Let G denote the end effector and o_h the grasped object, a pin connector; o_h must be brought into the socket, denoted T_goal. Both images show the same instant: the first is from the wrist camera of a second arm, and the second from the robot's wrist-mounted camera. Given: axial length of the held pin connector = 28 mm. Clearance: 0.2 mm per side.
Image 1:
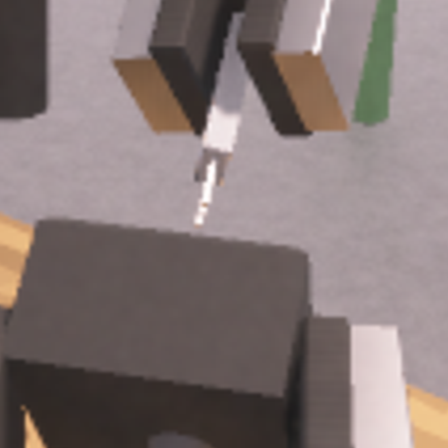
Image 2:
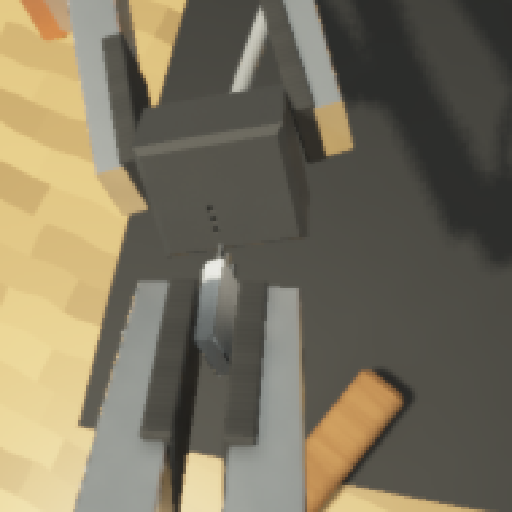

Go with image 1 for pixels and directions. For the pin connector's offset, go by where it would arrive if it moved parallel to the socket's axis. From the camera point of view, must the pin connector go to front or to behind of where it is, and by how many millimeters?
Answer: To front, 1 mm

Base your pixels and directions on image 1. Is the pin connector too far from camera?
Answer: Yes

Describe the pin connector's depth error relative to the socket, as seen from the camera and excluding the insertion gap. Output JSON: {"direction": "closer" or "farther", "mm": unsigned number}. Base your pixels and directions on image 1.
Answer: {"direction": "farther", "mm": 1}

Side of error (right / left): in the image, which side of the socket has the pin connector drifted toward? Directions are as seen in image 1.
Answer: Left

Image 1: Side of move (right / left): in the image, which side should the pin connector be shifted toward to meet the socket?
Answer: Right
